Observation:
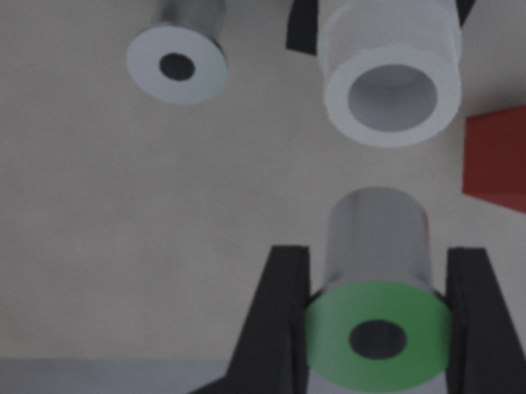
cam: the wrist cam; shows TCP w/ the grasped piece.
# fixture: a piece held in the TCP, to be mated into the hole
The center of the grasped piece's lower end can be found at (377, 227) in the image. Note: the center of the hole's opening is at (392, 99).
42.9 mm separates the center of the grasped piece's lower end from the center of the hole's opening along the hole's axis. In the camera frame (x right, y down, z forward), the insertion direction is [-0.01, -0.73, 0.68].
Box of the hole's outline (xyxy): [347, 64, 437, 132]
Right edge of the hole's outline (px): (437, 97)
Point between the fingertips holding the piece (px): (377, 298)
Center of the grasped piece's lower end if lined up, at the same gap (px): (401, 243)
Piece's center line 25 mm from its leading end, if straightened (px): (382, 340)
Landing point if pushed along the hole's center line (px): (372, 83)

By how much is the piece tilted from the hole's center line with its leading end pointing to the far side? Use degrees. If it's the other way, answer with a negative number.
12

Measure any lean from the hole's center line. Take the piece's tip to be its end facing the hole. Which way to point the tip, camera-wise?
Toward the camera.

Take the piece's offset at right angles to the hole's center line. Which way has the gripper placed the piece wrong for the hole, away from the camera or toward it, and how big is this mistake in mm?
Toward the camera, 5.4 mm.

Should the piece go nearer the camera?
No
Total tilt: 12 degrees
